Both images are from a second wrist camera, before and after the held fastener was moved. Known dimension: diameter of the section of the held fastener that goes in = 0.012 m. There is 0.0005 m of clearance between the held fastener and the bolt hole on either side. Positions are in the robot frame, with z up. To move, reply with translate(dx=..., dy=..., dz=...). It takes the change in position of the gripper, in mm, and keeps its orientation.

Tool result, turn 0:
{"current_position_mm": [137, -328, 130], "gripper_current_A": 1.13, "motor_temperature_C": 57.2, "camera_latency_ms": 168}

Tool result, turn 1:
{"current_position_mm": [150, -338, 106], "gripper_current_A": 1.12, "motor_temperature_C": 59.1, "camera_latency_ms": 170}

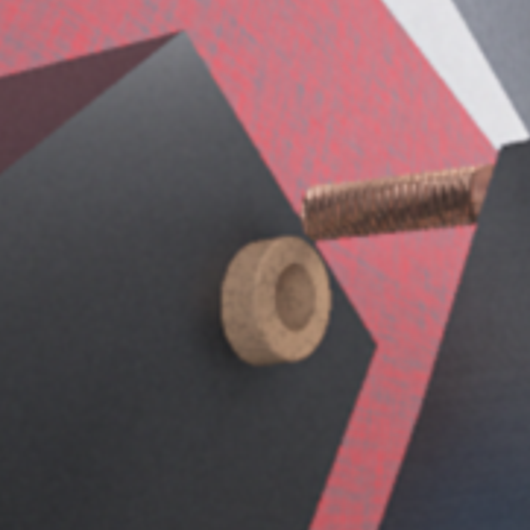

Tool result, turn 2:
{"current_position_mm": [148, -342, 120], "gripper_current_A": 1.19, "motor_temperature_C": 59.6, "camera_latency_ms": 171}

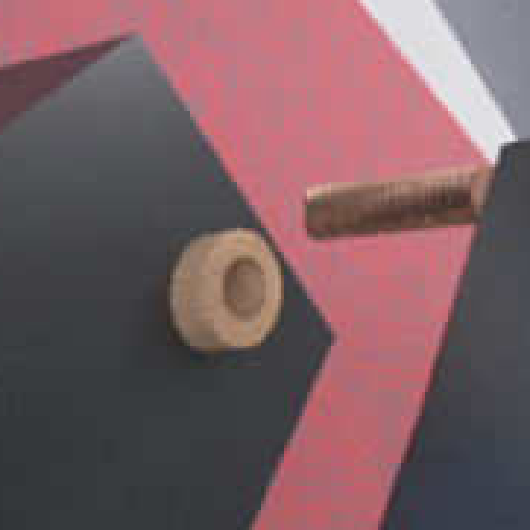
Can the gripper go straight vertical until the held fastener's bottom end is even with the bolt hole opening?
translate(dx=0, dy=0, dz=-14)
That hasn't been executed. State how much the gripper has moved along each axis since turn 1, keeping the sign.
[-2, -4, 14]
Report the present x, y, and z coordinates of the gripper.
[148, -342, 120]
